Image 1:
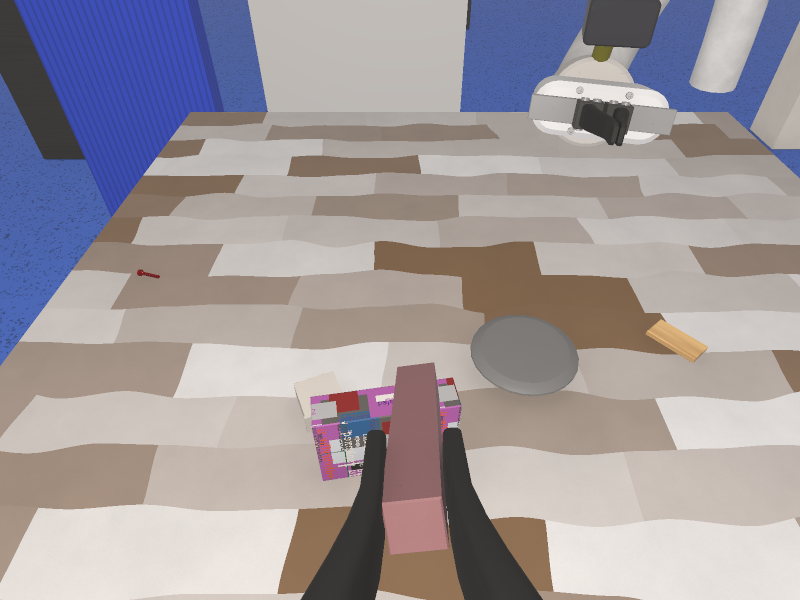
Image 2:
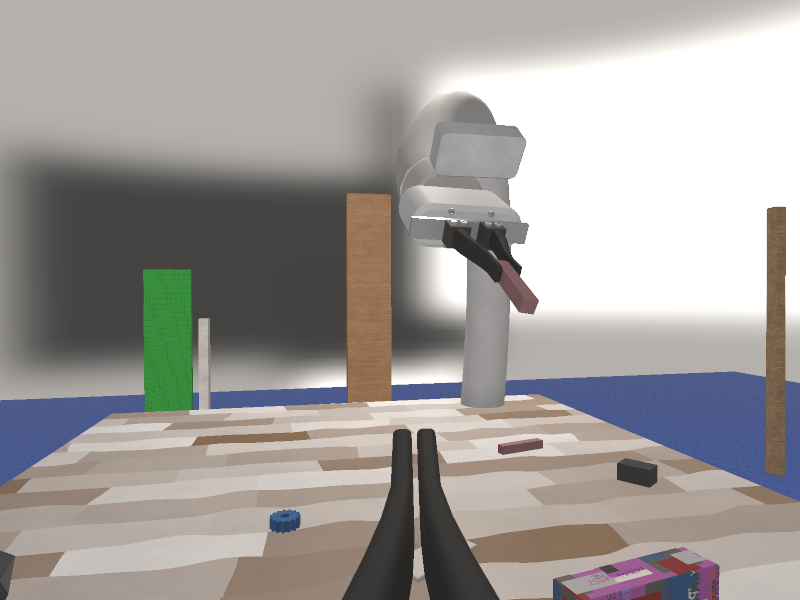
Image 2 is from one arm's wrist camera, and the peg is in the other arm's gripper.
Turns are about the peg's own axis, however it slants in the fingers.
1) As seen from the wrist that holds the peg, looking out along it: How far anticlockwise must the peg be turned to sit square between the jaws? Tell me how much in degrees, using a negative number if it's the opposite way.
-6
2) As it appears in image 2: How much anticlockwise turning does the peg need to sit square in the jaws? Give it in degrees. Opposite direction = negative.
6
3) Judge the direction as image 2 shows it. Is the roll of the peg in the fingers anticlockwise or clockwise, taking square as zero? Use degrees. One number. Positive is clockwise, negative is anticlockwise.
6
